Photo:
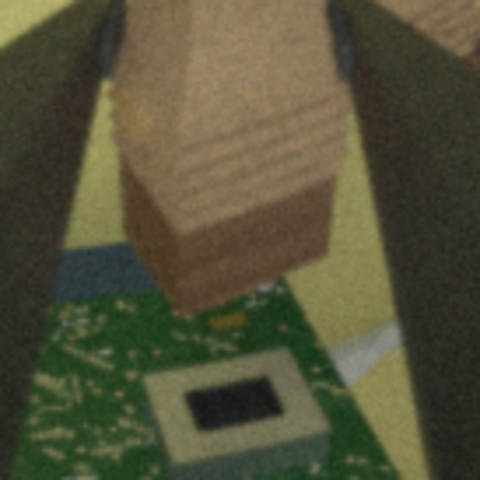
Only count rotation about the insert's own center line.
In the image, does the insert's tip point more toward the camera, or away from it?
Away

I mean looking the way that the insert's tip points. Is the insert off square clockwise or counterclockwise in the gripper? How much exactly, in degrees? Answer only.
30 degrees counterclockwise

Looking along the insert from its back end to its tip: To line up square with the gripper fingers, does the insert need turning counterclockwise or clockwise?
Clockwise

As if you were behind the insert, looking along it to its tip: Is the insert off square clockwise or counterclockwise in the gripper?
Counterclockwise

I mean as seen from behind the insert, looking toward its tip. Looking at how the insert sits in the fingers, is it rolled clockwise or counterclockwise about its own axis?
Counterclockwise
